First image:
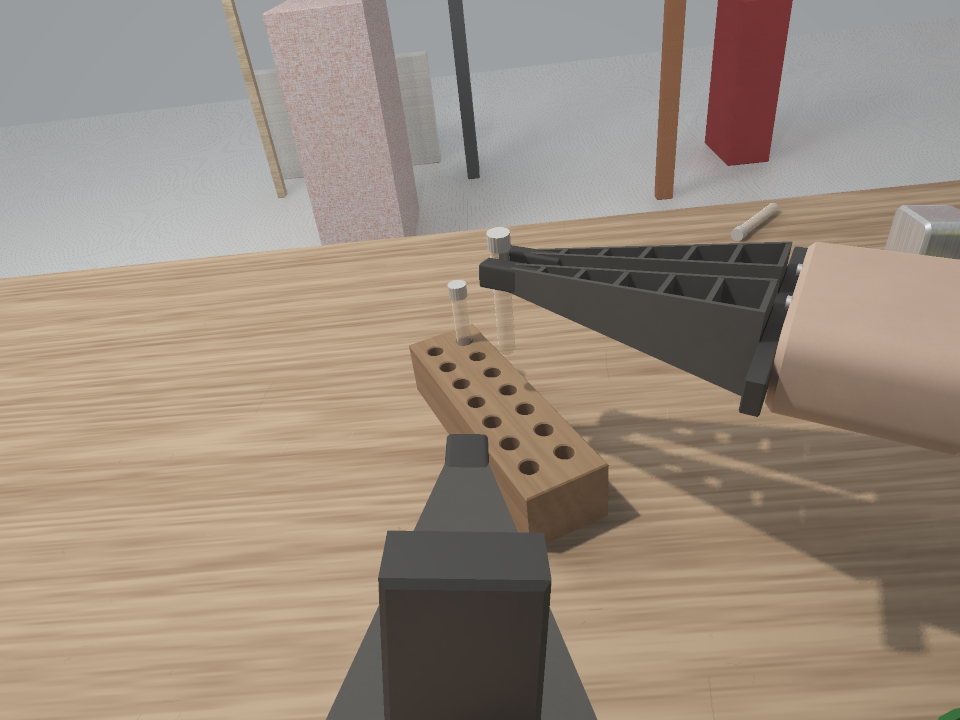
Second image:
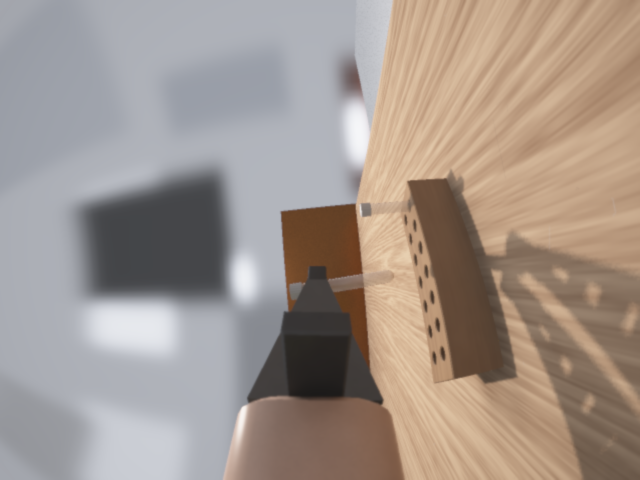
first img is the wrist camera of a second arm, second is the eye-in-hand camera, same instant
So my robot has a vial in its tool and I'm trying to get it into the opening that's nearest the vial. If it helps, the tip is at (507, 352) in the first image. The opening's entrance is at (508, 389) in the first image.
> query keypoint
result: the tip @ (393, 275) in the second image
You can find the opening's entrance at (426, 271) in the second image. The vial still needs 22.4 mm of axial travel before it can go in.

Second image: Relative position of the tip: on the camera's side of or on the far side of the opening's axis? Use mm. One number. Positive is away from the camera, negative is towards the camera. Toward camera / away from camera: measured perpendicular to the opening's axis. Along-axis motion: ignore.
-1.3
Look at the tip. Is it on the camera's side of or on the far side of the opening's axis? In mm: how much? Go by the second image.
1.3 mm to the camera's side
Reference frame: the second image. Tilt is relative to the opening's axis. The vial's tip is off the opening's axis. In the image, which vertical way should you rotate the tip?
Down
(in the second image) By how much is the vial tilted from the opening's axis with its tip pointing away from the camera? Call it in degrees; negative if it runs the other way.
1
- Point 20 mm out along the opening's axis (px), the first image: (505, 357)
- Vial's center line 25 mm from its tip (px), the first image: (504, 311)
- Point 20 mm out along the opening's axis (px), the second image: (396, 275)
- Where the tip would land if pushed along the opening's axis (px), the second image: (426, 271)
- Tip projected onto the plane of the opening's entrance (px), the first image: (510, 388)
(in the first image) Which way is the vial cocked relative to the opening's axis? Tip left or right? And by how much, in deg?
1 degree left
